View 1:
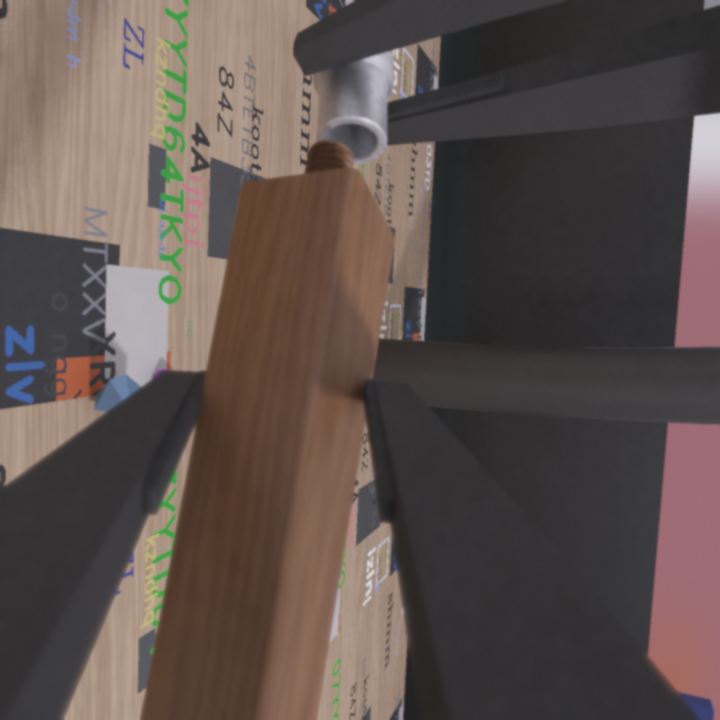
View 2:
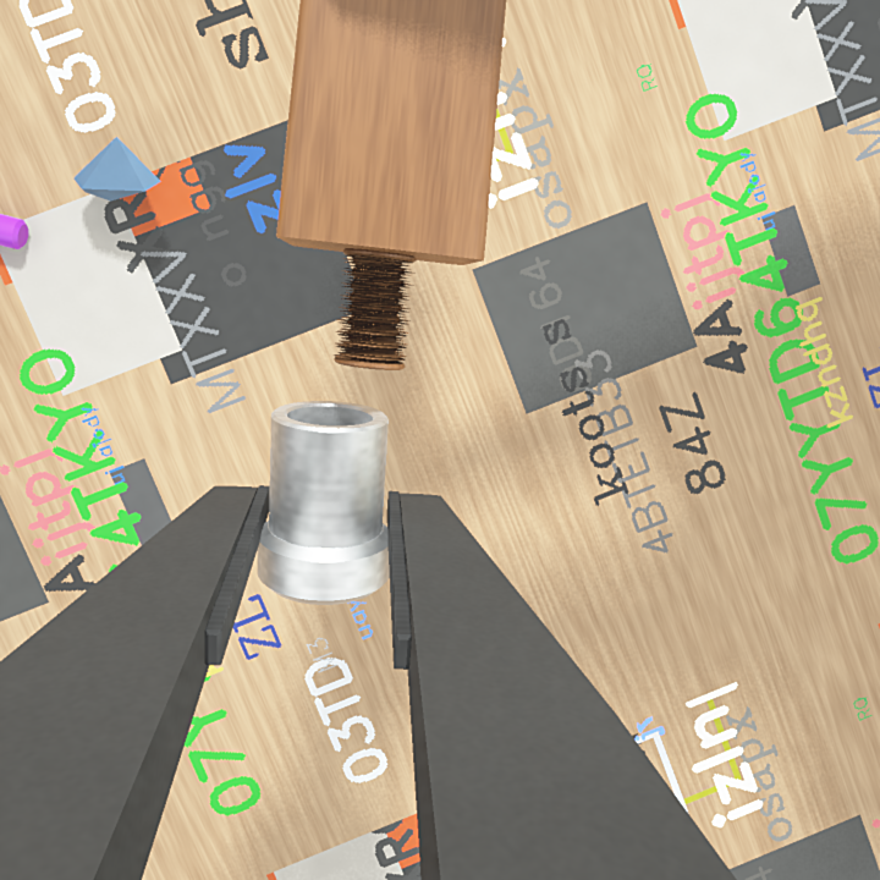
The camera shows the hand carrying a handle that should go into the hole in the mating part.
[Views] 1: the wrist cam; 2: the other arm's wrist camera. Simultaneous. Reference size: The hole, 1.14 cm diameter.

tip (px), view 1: [331, 154]
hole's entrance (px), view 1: [351, 142]
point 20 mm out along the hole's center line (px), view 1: [348, 220]
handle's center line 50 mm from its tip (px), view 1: [292, 374]
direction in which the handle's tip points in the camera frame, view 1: [0.12, -0.92, 0.38]
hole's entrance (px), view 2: [330, 413]
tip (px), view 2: [369, 365]
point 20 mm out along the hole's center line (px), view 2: [336, 260]
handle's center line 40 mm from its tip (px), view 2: [398, 49]
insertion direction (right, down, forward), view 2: [-0.07, 0.96, 0.27]
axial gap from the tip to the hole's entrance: 6 mm
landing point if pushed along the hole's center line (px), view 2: [367, 411]
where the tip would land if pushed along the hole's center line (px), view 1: [332, 130]
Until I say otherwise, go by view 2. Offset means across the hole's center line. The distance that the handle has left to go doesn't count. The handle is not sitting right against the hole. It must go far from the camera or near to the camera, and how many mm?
Near to the camera, by 2 mm.
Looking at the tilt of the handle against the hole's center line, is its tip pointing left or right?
left
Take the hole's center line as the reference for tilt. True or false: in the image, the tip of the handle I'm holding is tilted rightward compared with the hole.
False
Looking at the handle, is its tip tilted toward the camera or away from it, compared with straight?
toward
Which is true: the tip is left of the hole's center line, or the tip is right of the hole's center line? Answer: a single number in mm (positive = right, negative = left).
5
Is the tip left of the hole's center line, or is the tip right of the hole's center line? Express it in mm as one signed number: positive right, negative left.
5
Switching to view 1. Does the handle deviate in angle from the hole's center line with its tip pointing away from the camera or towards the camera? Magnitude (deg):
away, 0.1 degrees
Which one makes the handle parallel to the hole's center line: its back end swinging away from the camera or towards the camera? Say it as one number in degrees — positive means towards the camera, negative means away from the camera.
-0.1
